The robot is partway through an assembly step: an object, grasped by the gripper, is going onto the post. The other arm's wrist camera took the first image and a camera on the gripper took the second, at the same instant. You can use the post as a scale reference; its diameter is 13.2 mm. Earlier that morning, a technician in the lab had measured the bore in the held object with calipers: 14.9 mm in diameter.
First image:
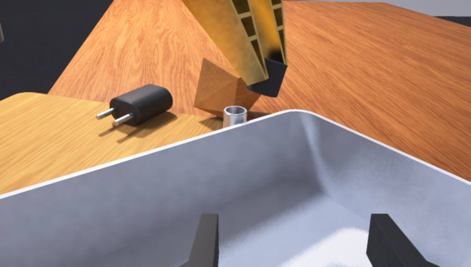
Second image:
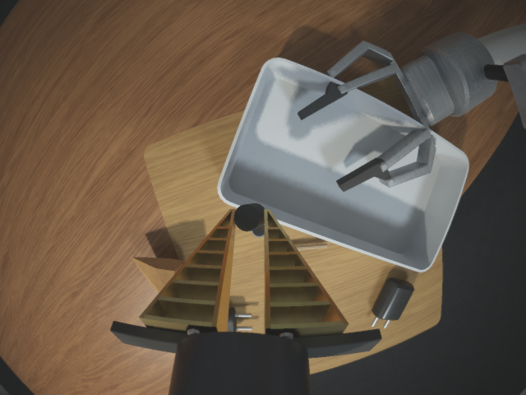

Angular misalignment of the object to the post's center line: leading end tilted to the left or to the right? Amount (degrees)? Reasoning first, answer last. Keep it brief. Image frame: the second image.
Leading end at (255, 215)
10 mm back along its center line: (250, 216)
If it were straight, that would be at (254, 218)
The difference has a component of 4.3 px to the left
At about 1.48 px/mm, that's 4.3 / 1.48 = 2.9 mm
Its back end leans asin(2.9 / 10) = 17° that way, so its leading end points to the right
Final answer: 17° right

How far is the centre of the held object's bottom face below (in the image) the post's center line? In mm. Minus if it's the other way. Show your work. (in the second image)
Leading end at (255, 215), post at (259, 229)
Gap along the axis ≈ 13.1 mm
Pushed straight on, it lands at (255, 211)
Its miss has a component of 17.8 px toward the top of the picture
Scale that way ≈ 1.26 px/mm
Offset = 17.8 / 1.26 = 14.1 mm
Final answer: -14.1

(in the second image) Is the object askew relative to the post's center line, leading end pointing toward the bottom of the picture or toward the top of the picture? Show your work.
Leading end at (255, 215)
10 mm back along its center line: (250, 216)
If it were straight, that would be at (254, 218)
The difference has a component of 1.7 px toward the top of the picture
At about 1.44 px/mm, that's 1.7 / 1.44 = 1.2 mm
Its back end leans asin(1.2 / 10) = 7° that way, so its leading end points toward the bottom of the picture
Final answer: down
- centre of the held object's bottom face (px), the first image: (261, 92)
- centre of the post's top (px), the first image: (235, 110)
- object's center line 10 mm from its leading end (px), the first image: (267, 74)
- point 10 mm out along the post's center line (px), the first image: (236, 93)
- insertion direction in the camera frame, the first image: [-0.04, 0.89, 0.45]
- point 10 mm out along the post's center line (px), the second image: (259, 233)
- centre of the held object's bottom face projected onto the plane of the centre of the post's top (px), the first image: (259, 114)

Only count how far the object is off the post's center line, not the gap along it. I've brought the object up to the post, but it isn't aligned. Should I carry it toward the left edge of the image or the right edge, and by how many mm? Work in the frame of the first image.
The left edge, 13.7 mm
